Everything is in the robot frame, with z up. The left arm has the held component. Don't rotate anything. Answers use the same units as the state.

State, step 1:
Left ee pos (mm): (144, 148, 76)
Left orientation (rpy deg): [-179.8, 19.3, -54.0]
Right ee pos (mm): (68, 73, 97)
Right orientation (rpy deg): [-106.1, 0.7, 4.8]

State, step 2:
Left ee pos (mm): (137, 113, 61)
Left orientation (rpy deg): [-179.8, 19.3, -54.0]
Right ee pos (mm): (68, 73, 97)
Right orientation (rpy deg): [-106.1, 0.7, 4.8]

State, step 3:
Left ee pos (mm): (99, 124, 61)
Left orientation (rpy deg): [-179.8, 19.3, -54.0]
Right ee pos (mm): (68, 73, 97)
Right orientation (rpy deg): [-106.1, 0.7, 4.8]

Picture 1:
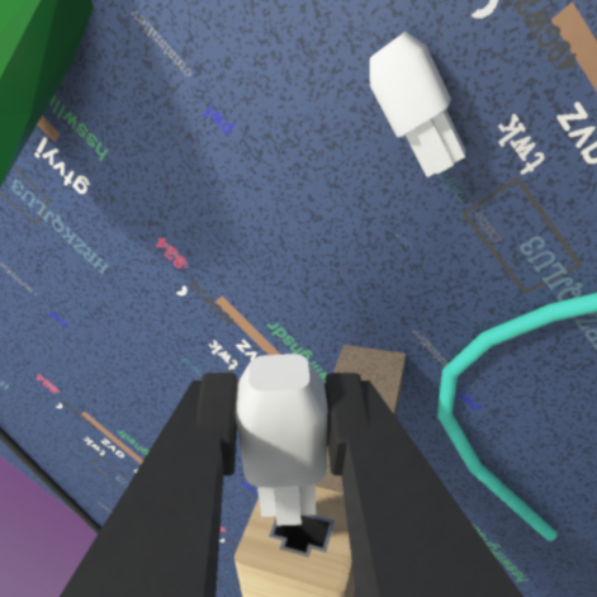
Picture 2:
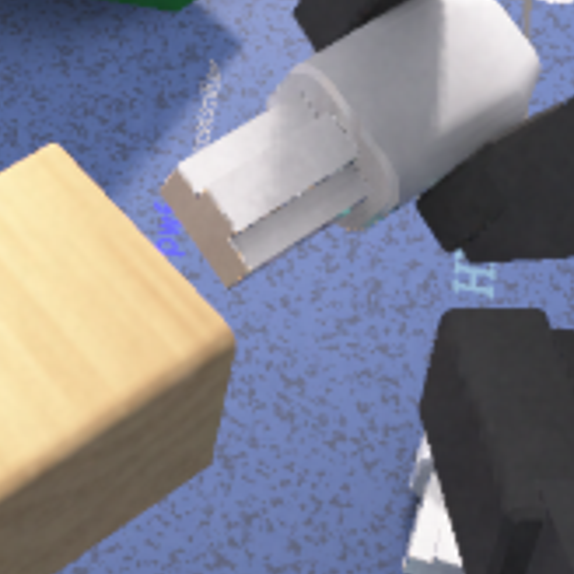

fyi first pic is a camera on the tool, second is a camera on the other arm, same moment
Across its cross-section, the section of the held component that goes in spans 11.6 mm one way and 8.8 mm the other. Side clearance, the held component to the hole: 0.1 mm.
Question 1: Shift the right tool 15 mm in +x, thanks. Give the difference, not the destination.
(15, 0, 0)
